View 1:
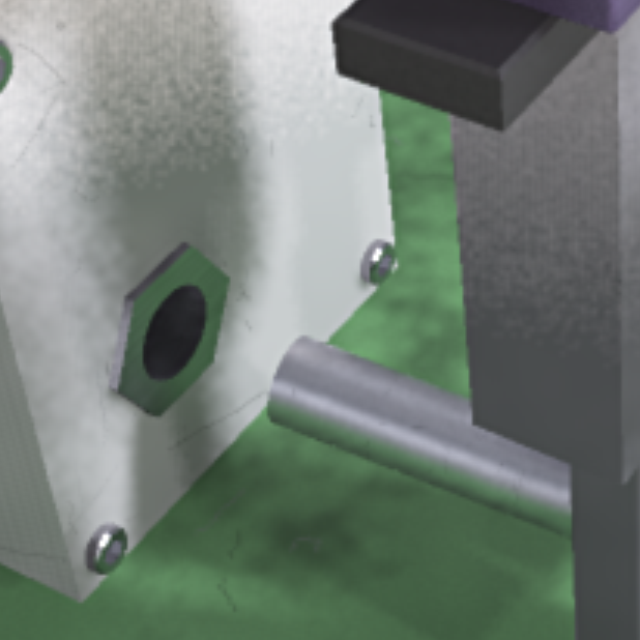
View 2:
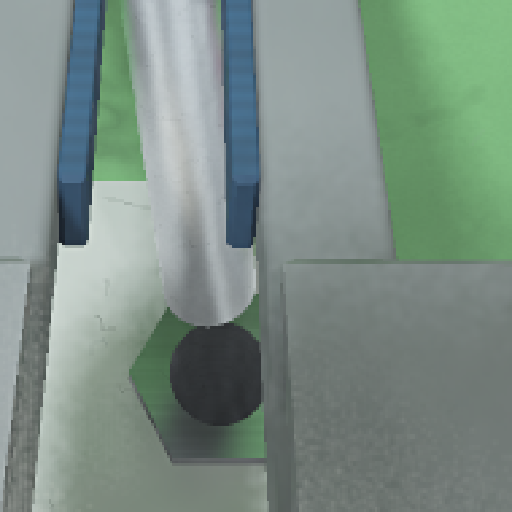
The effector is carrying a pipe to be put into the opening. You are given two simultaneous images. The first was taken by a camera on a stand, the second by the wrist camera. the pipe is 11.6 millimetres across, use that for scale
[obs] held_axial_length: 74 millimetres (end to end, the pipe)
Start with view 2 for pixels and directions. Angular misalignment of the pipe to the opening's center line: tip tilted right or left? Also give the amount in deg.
right, 7.7 deg
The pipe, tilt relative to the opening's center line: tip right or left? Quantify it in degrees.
right, 7.7 deg
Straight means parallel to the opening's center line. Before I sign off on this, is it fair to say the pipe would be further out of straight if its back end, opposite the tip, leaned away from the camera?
Yes
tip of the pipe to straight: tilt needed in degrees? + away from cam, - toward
+6.0°
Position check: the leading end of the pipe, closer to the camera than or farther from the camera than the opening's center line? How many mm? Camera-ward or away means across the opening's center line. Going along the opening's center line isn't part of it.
farther, 1.9 mm
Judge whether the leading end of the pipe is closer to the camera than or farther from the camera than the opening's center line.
farther
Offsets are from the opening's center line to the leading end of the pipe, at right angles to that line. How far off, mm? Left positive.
2.0 mm
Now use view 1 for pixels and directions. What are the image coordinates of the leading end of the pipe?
(289, 379)
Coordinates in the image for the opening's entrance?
(175, 333)
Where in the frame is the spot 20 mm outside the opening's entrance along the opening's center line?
(304, 387)
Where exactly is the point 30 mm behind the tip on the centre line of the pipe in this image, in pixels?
(509, 463)
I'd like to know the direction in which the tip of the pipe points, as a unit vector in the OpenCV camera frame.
[-0.91, -0.34, 0.25]
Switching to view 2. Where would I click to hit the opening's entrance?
(219, 371)
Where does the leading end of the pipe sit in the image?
(209, 282)
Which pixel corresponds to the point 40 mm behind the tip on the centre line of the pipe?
(177, 33)
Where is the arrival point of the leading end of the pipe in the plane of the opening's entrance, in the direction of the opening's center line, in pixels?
(205, 355)
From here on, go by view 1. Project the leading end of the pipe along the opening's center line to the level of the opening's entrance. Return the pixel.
(186, 336)
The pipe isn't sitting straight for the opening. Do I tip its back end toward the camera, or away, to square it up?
Toward
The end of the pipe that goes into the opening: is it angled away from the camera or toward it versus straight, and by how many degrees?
Toward the camera, 9.7°
